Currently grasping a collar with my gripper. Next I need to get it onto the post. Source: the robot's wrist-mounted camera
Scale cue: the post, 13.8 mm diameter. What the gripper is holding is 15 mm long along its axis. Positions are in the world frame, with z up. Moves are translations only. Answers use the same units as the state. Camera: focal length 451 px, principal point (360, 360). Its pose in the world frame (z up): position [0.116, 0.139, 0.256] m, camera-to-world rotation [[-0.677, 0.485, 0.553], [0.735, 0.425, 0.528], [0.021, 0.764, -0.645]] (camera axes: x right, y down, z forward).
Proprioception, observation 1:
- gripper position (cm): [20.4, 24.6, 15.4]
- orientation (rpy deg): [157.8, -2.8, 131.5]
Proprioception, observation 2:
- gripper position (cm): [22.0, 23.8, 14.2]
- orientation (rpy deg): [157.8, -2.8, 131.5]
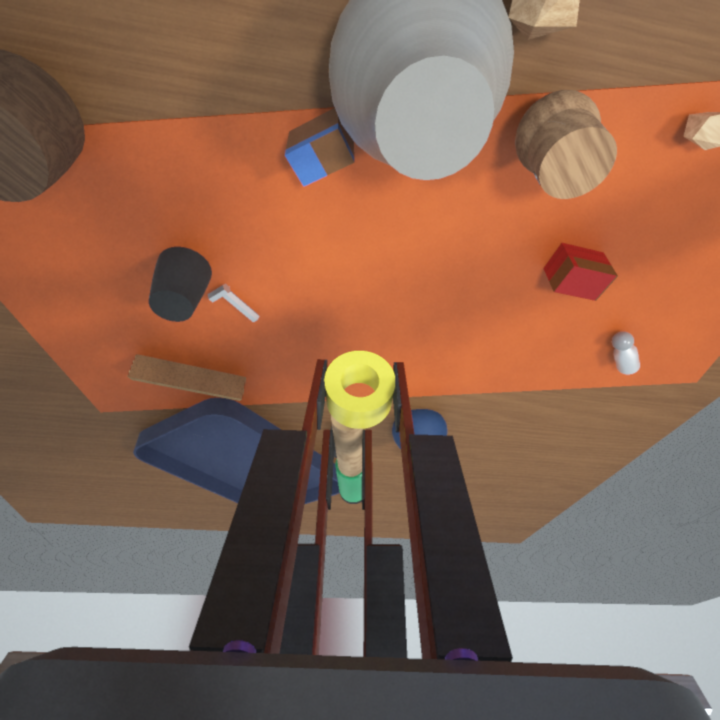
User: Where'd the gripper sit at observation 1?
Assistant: [20.4, 24.6, 15.4]
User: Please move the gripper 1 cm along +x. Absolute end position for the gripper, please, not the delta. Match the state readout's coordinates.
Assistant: [23.0, 23.8, 14.2]
